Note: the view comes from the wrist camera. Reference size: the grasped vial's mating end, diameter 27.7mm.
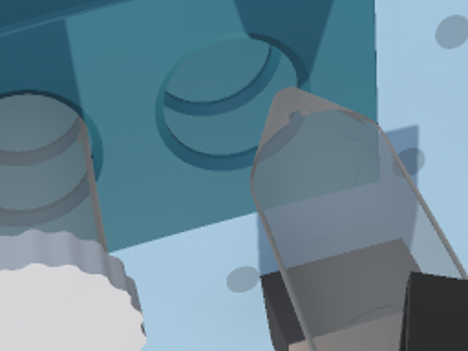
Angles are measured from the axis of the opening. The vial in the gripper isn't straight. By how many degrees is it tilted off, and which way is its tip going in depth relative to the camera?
2°, tip toward the camera

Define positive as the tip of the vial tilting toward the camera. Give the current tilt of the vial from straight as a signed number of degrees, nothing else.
2

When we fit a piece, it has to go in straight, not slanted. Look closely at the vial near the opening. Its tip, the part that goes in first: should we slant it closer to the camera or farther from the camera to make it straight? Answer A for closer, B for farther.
B

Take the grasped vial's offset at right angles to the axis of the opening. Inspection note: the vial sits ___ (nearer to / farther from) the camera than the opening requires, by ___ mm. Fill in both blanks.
Farther from, 5.0 mm

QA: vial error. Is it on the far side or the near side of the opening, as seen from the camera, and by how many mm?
Far side, 5.0 mm

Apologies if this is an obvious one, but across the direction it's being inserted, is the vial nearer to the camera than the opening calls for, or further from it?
further

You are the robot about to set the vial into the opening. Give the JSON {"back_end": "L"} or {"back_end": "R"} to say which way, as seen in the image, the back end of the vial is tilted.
{"back_end": "L"}

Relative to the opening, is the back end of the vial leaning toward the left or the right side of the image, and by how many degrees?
Toward the left side, 2 degrees

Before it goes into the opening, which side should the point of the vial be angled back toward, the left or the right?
It should be angled back toward the left.

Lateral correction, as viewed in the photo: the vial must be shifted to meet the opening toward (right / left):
Left

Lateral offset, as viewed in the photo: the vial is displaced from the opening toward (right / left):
Right

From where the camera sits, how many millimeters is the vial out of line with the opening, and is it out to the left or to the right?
10.3 mm, to the right
